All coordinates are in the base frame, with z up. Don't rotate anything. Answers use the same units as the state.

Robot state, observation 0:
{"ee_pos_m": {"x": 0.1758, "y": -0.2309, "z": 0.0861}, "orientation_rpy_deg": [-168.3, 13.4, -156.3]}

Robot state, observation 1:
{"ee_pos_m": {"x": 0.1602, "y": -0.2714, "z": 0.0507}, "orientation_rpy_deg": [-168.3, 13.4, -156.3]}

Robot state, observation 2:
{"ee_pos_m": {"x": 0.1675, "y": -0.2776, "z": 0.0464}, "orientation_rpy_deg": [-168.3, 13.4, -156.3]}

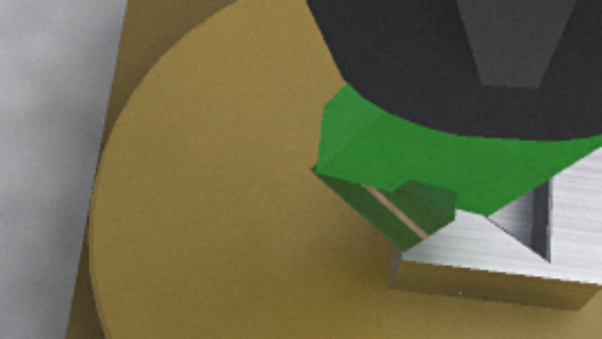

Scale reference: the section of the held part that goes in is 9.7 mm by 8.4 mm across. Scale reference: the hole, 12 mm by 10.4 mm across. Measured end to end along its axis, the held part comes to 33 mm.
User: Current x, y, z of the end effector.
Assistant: {"x": 0.1675, "y": -0.2776, "z": 0.0464}
